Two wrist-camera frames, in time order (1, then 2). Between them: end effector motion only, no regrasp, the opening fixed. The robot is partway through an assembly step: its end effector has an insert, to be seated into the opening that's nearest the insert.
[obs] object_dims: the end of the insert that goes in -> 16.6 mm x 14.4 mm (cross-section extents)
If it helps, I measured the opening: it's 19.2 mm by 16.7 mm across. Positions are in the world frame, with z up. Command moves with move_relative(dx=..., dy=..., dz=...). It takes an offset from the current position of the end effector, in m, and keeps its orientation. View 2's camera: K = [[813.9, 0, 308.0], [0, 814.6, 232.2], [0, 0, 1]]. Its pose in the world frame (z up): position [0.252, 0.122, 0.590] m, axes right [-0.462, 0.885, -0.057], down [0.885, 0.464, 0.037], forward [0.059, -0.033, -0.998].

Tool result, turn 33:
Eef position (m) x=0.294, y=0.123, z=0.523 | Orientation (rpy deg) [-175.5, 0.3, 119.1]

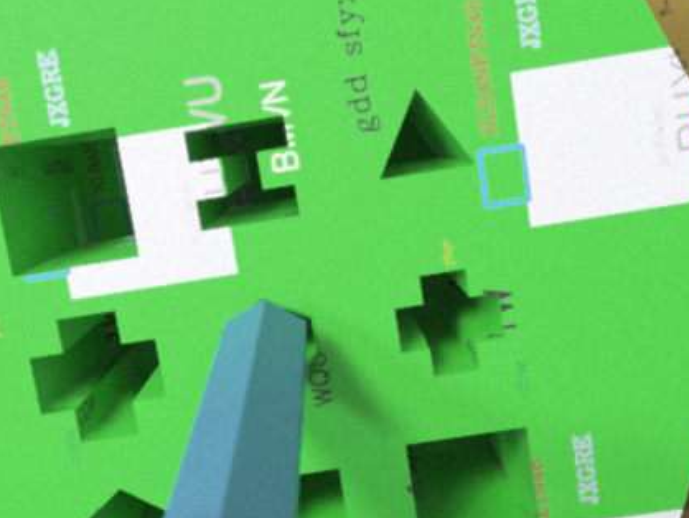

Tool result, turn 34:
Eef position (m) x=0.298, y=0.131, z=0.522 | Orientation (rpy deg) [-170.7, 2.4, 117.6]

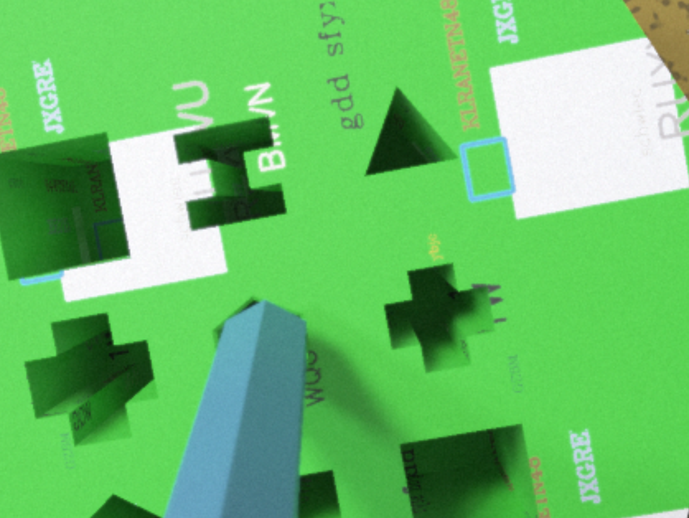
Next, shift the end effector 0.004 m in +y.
move_relative(dx=0.000, dy=0.004, dz=0.000)
